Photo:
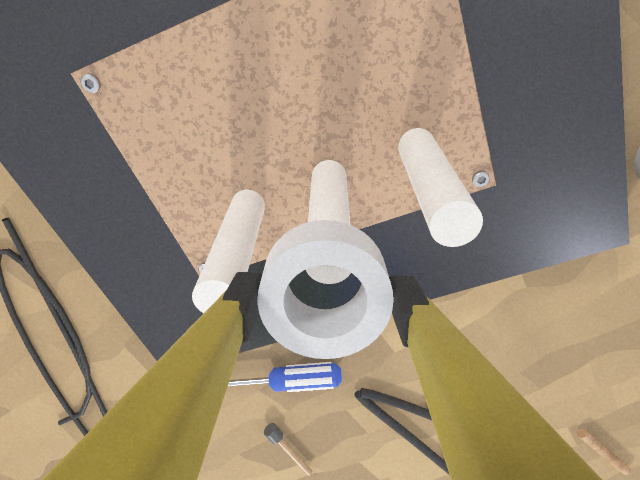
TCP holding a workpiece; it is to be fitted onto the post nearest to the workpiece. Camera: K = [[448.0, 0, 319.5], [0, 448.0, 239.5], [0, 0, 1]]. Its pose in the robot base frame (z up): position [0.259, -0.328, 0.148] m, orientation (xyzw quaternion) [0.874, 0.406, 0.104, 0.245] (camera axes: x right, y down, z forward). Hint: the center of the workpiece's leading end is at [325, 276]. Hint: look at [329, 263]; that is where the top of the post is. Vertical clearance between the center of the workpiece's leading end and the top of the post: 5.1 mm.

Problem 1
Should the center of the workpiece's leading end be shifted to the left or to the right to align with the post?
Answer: Right

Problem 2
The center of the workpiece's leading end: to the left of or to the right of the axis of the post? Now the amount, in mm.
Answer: Left, 1 mm

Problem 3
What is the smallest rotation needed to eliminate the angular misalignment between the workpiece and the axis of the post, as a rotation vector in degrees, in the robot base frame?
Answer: [6, 6, 0]

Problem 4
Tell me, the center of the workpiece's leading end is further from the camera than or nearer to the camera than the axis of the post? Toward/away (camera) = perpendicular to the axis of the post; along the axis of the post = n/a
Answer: Further

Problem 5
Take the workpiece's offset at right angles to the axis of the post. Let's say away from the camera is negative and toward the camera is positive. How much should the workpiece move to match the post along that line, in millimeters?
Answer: +1 mm

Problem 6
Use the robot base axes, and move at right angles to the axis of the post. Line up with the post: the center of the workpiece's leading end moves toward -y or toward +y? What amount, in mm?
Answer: +y, 1 mm

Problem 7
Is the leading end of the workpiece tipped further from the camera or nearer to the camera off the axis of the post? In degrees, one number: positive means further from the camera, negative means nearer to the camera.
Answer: +8

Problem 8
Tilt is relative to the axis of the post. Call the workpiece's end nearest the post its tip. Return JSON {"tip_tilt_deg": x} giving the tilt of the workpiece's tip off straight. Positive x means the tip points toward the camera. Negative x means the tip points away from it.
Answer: {"tip_tilt_deg": -8}

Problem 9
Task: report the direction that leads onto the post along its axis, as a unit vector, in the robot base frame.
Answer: [0.00, 0.00, -1.00]
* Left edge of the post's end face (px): [304, 263]
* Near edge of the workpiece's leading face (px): [325, 219]
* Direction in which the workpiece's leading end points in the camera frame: [0.00, -0.38, 0.92]
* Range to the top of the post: 12.6 cm
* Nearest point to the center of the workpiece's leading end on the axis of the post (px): [329, 274]
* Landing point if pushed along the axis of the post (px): [325, 266]
